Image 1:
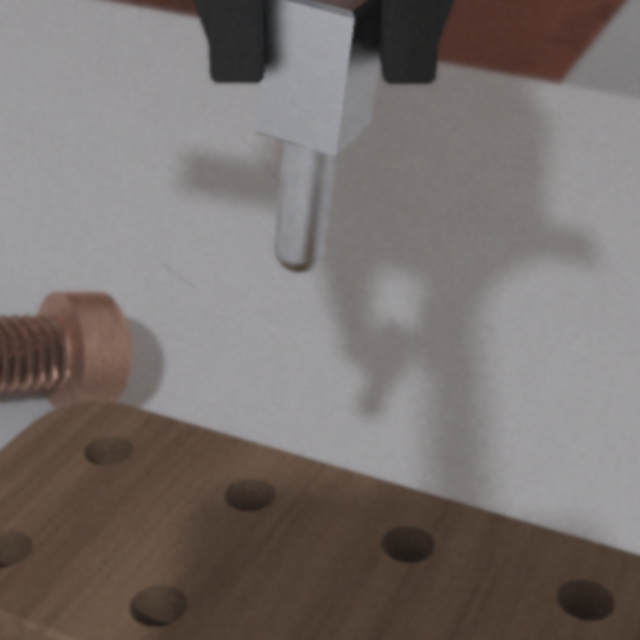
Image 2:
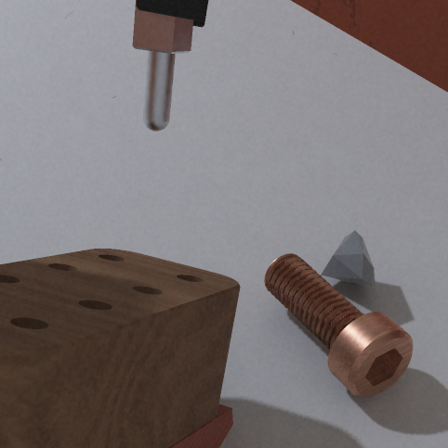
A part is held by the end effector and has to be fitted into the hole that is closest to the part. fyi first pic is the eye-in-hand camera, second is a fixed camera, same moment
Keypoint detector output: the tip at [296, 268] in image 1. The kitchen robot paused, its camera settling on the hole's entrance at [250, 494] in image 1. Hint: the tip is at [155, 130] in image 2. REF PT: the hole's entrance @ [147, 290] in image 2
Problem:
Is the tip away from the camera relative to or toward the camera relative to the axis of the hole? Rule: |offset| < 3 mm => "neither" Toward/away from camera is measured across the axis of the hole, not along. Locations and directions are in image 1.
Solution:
Toward

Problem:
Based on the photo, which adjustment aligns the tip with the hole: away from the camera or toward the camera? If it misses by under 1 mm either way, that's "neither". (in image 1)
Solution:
Away

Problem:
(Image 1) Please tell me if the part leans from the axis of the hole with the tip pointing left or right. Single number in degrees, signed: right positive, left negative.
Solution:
-6

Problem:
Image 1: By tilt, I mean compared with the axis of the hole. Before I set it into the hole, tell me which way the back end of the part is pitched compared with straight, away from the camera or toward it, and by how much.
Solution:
Toward the camera by 4°

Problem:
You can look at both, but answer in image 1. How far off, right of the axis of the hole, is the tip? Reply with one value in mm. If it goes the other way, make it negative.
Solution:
+7

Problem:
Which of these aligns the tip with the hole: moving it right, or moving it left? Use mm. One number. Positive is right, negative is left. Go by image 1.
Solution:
-7

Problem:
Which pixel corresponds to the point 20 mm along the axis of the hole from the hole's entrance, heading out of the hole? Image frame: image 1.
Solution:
[245, 383]

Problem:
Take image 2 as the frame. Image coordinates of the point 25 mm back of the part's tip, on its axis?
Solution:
[164, 20]

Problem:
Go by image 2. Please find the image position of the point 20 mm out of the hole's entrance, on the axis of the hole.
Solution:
[160, 212]

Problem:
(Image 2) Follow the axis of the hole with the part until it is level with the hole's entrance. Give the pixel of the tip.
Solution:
[129, 294]

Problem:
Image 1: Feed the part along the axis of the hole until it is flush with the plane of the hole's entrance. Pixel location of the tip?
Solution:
[299, 512]

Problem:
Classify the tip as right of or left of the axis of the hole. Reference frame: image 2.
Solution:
Left

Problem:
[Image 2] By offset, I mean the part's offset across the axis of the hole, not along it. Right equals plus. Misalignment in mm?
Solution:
-4 mm

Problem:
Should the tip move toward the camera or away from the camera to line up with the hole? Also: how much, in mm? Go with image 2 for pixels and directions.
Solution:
Away, 7 mm

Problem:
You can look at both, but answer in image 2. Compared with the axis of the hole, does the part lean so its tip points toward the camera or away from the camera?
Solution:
Away

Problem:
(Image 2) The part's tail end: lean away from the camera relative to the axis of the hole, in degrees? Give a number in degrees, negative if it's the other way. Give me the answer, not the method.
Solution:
-6
